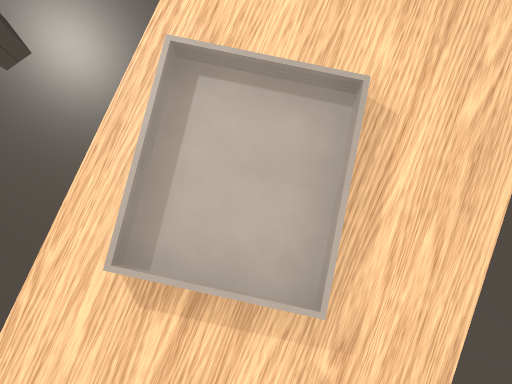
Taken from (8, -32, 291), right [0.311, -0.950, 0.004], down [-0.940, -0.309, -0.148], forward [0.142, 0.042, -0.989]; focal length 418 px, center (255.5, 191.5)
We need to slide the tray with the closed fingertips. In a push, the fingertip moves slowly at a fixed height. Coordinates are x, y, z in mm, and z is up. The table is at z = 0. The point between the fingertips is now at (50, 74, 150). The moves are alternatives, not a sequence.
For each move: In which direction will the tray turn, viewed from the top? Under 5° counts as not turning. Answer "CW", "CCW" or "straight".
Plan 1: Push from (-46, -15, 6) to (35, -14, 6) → straight
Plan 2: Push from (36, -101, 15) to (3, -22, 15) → CW
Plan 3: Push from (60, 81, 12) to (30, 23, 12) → CCW
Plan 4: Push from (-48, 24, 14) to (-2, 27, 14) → CW
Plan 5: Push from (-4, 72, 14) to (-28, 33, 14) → CCW
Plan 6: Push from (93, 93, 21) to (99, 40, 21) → CW
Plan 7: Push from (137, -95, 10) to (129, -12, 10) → CCW
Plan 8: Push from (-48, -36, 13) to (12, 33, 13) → CW
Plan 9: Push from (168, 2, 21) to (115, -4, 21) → straight
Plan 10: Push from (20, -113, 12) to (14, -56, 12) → CW
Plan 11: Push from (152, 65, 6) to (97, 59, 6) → CCW
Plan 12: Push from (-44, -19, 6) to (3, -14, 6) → straight
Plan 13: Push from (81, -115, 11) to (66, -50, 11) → straight
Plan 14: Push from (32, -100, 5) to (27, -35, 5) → CW
